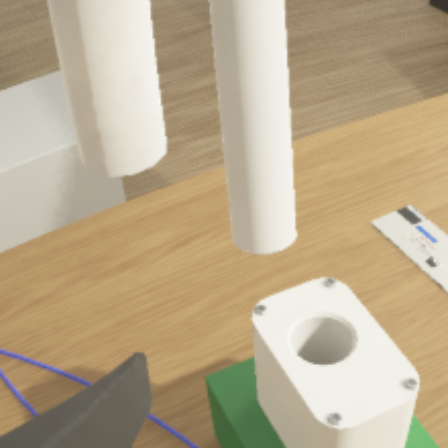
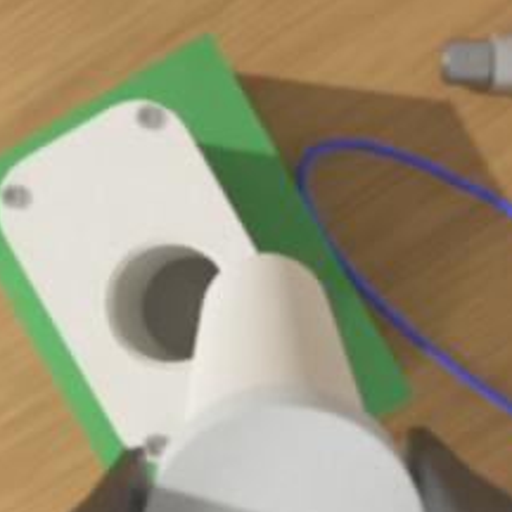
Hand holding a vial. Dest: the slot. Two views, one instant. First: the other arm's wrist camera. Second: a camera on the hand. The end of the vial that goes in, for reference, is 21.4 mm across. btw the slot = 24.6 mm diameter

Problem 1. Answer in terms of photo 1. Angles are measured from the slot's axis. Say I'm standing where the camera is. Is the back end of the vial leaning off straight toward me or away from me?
Away
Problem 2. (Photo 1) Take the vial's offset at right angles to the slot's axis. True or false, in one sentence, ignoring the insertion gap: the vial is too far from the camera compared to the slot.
True, it is too far from the camera.
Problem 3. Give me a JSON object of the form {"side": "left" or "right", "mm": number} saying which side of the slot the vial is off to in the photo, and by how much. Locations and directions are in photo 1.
{"side": "left", "mm": 20.8}
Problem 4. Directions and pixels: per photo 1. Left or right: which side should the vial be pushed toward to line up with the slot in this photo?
right
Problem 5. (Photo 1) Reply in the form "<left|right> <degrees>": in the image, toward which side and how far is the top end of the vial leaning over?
left 2
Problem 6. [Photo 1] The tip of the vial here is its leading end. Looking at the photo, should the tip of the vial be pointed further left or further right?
It should be pointed further left.
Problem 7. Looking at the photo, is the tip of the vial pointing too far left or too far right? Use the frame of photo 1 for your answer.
It's pointing too far right.
